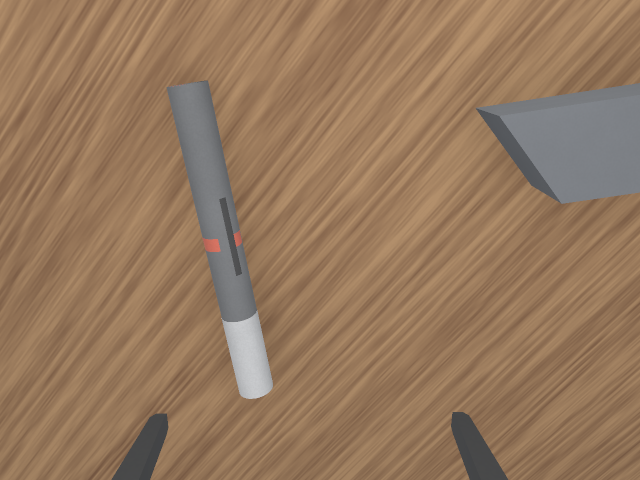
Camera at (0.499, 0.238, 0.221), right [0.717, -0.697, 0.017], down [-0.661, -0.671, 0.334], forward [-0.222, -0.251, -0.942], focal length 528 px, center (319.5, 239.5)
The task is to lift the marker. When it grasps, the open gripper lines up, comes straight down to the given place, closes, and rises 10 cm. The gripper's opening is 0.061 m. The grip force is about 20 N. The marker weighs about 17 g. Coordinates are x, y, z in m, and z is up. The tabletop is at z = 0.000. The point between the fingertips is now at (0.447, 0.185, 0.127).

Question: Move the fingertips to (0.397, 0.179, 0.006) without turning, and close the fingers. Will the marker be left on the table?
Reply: No.
